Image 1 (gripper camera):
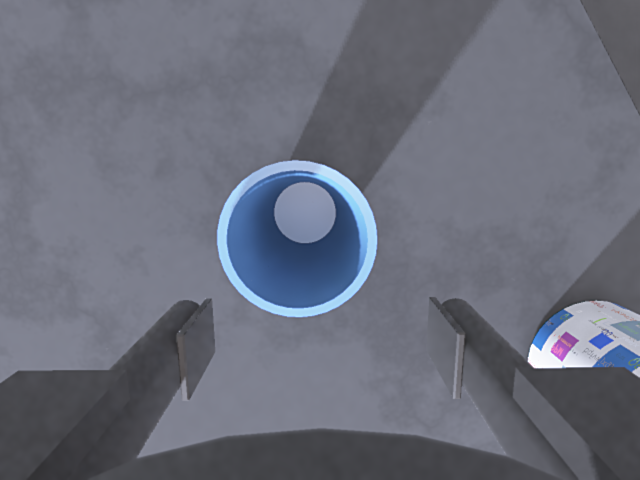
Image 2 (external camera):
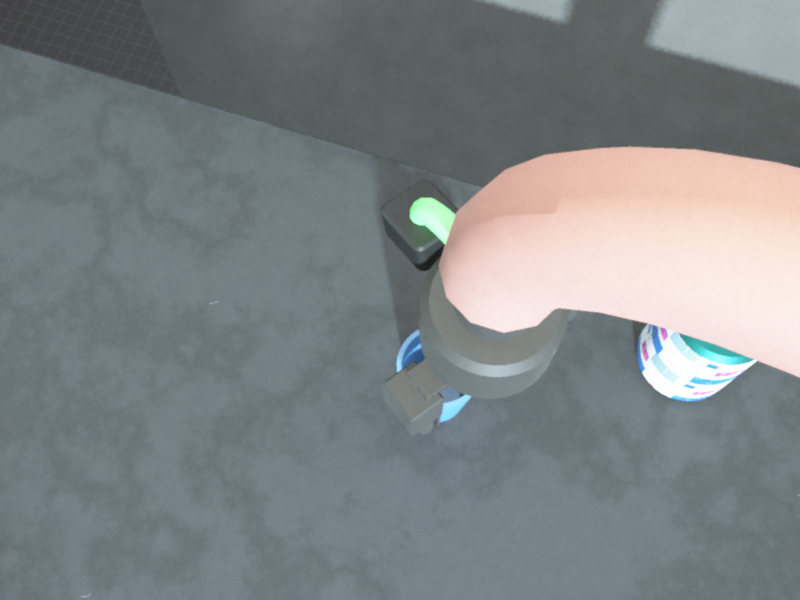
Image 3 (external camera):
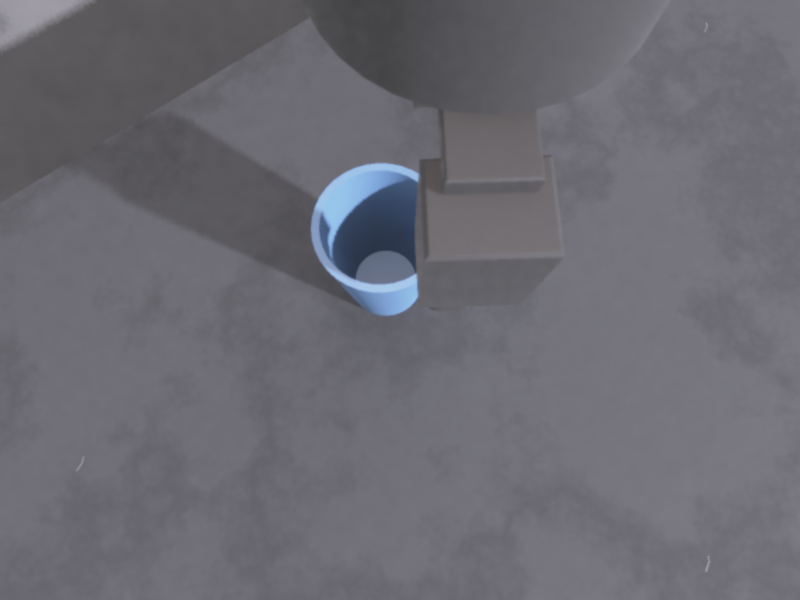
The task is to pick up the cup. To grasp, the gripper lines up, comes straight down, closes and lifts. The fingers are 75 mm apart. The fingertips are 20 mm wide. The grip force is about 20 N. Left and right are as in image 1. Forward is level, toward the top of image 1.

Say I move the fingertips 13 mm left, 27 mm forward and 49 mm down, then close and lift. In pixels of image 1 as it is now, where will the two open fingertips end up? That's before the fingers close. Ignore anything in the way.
(211, 225) and (374, 224)

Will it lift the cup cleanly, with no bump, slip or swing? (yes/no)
yes
